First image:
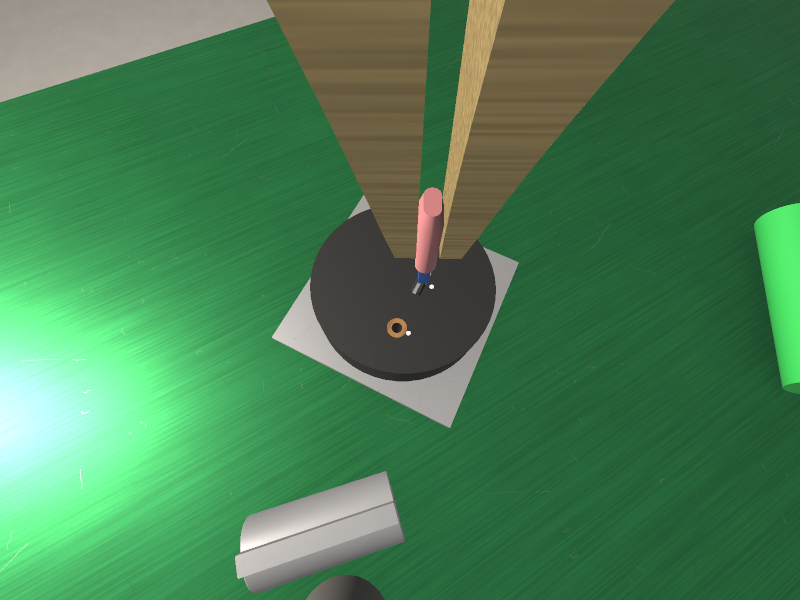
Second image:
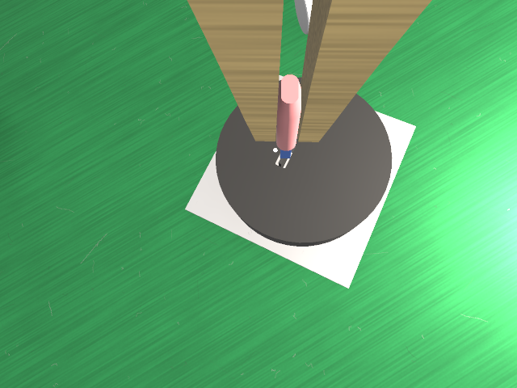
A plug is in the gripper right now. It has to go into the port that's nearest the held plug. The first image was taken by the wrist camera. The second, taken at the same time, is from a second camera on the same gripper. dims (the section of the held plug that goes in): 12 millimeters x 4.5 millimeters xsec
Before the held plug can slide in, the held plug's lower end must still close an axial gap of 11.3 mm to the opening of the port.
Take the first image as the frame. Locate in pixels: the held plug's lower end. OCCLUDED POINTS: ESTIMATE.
(423, 270)
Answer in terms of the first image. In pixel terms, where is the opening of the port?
(420, 282)
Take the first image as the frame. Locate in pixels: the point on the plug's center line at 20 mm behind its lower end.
(426, 245)
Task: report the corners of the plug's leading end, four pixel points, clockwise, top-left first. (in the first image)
(418, 257), (428, 257), (428, 283), (417, 283)
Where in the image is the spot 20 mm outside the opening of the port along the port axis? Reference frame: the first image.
(425, 260)
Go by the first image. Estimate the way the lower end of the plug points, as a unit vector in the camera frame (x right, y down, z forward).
[0.01, 0.33, 0.94]
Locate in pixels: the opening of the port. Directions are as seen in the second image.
(285, 154)
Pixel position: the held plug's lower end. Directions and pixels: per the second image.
(285, 145)
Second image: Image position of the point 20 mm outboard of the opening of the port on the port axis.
(285, 137)
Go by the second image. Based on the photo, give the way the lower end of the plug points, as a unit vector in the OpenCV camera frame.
[0.05, 0.25, 0.97]
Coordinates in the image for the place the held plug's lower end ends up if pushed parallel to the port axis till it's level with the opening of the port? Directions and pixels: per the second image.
(285, 154)
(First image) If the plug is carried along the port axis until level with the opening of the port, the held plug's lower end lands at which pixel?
(420, 282)
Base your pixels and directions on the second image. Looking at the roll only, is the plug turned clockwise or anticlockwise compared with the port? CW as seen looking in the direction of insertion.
Anticlockwise
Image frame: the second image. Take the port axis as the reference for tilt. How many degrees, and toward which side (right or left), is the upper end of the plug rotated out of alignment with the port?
2° to the right
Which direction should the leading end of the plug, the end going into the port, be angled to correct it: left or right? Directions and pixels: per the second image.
right
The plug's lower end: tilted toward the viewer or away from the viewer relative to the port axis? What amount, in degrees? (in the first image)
1° away
